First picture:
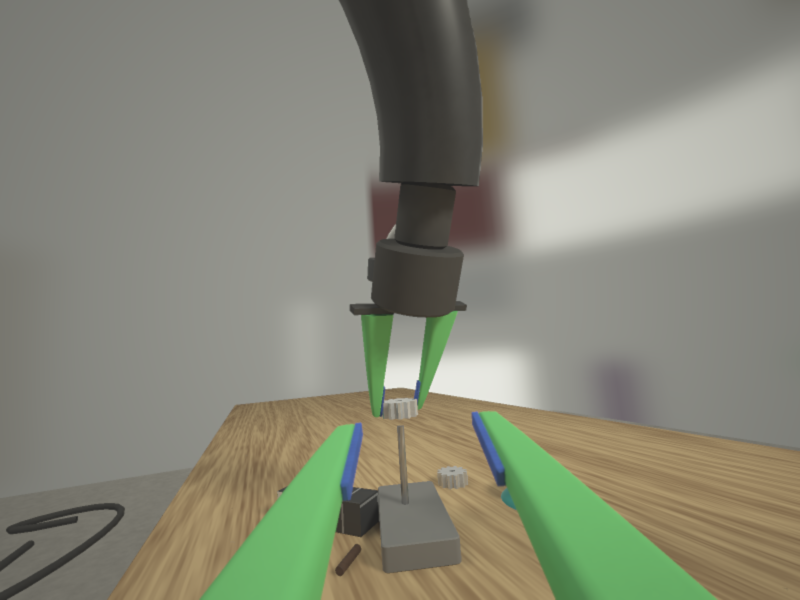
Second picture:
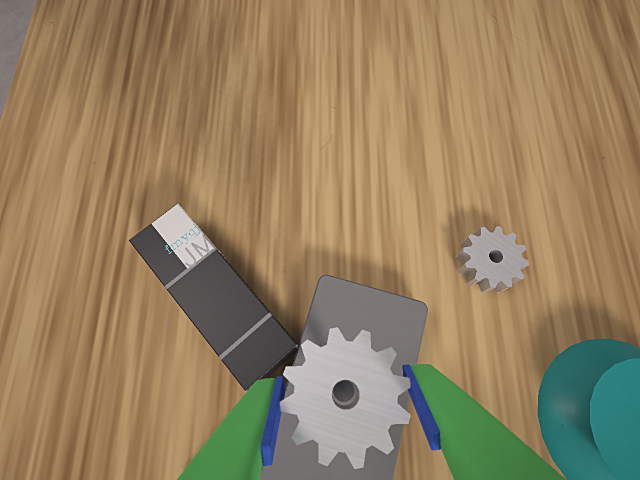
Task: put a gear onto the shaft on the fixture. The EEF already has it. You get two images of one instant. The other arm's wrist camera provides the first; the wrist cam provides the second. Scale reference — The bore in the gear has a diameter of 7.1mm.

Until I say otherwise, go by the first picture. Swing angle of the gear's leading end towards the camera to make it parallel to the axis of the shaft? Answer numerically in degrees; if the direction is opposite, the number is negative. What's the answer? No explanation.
0

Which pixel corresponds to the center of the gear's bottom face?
[399, 416]

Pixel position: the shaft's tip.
[400, 426]

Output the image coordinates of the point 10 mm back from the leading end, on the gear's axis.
[398, 404]

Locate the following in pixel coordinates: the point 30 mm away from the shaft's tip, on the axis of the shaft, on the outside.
[398, 392]

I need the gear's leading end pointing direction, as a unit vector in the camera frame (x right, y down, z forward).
[0.07, 0.99, -0.15]

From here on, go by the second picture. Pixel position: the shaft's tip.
[343, 390]

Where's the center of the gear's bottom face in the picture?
[344, 391]

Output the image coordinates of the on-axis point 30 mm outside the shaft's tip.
[347, 395]

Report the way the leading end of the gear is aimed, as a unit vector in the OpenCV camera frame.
[0.02, 0.32, 0.95]

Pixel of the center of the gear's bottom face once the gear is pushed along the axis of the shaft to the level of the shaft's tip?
[343, 390]

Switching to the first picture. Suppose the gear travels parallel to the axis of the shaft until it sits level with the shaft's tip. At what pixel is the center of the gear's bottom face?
[400, 426]
